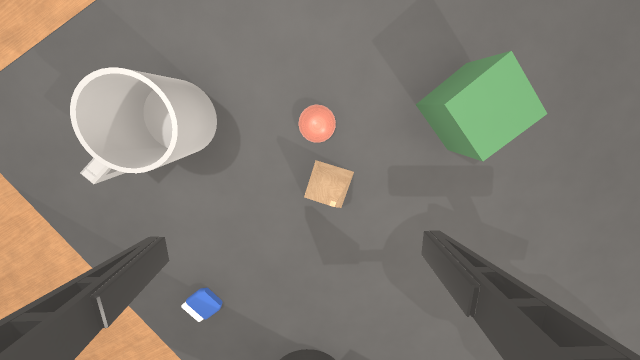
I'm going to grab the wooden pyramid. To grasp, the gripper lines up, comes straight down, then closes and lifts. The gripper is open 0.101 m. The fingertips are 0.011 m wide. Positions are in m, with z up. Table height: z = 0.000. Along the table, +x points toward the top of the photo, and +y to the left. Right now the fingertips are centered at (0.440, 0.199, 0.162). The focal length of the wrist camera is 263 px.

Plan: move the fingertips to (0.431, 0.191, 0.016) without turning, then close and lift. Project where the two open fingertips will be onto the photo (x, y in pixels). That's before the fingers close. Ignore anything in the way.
(260, 176) and (367, 174)

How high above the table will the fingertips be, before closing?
0.016 m

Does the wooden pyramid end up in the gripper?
Yes
